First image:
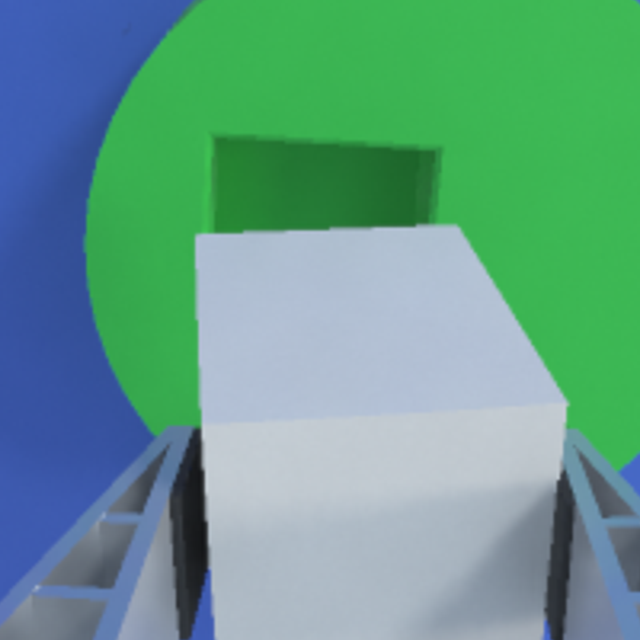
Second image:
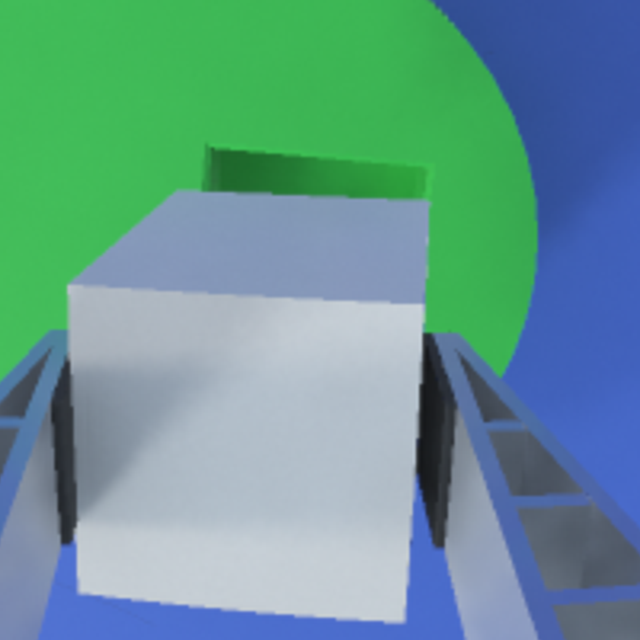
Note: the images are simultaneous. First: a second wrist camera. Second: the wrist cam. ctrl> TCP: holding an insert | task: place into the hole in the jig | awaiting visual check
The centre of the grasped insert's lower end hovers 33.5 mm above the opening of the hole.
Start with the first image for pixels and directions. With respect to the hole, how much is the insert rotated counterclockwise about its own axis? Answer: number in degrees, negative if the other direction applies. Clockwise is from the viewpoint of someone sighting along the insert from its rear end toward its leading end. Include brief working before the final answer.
Across its leading end, its midline runs from (200,354) to (452,342)
Matched to the hole, that would run from (200,346) to (451,350)
So it's rolled about 4° counterclockwise
Answer: 4
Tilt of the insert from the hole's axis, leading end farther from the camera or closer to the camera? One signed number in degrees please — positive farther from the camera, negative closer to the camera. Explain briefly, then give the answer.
Leading end at (327,349)
30 mm back along its center line: (358,465)
If it were straight, that would be at (336,453)
The difference has a component of 14.5 px farther from the camera
At about 7.96 px/mm, that's 14.5 / 7.96 = 1.8 mm
Its rear end leans asin(1.8 / 30) = 3° that way, so its leading end points closer to the camera
Answer: -3
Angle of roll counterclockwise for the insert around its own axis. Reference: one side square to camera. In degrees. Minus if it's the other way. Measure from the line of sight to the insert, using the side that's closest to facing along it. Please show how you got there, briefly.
Across its leading end, its midline runs from (200,354) to (452,342)
Square to the camera, that would run from (204,380) to (450,316)
So it's rolled about 13° clockwise
Answer: -13
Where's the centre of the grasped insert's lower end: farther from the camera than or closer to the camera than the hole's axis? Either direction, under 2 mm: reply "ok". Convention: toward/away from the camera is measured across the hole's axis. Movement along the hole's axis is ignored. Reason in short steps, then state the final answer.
The first image: leading end at (327,349), hole at (317,252)
The second image: leading end at (299,317), hole at (309,262)
Let g be the gap along the axis, d the offset away from the first image's camera, and s the offset to the right in the first image
s ≈ 0.3 mm
In the first image it looks 12.9 mm out along the axis: 0.31 g + 0.95 d = 12.9
In the second image it looks 7.6 mm out along the axis: 0.3 g - 0.94 d + 0.13 s = 7.6
Solving: g = 33.5 mm, d = 2.6 mm
Answer: Farther
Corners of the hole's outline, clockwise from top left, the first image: (212,139), (436,152), (416,358), (204,348)
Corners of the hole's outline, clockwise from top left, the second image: (210,149), (427,168), (403,370), (196,351)
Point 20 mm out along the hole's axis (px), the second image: (305,303)
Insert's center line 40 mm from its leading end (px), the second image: (254,427)
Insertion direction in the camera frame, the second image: [0.07, -0.19, 0.98]
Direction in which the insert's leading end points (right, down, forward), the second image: [0.15, -0.13, 0.98]
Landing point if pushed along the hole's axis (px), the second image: (306,247)
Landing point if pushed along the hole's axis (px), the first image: (320,268)
